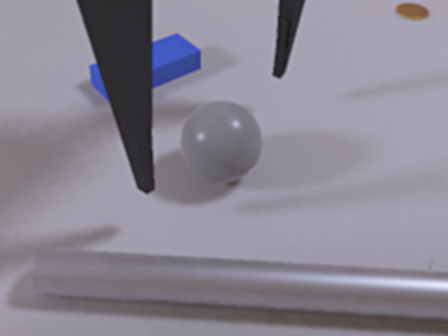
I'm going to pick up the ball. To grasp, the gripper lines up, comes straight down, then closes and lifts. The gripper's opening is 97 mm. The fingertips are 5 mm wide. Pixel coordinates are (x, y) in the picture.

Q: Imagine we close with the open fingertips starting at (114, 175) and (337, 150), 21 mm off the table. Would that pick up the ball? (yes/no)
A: no
